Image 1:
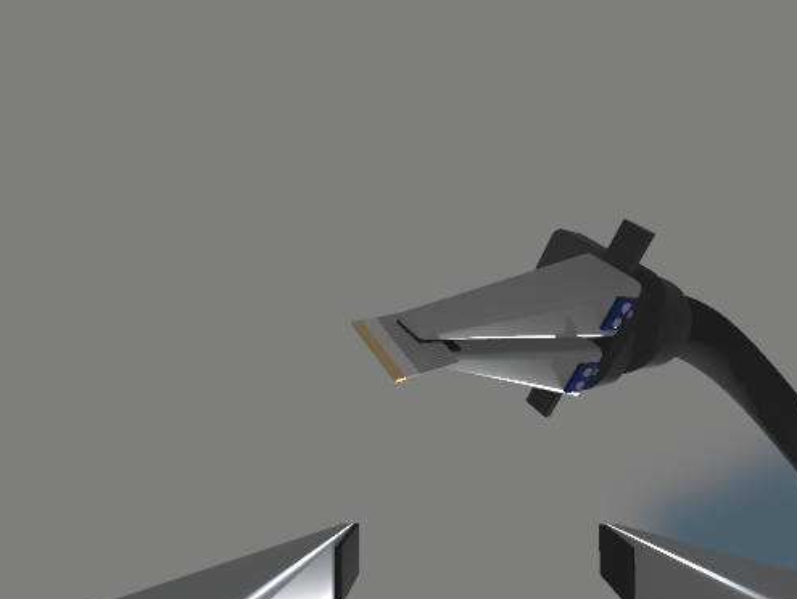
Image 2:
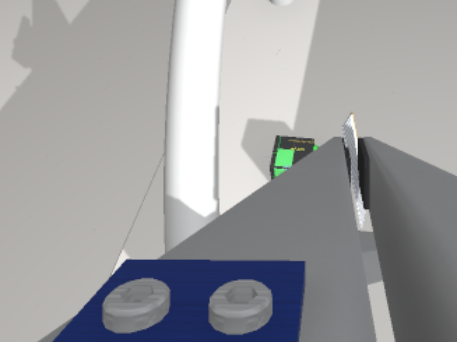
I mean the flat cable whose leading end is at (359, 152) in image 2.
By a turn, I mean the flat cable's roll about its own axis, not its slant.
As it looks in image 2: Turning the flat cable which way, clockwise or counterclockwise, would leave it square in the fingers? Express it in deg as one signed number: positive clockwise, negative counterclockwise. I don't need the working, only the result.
11
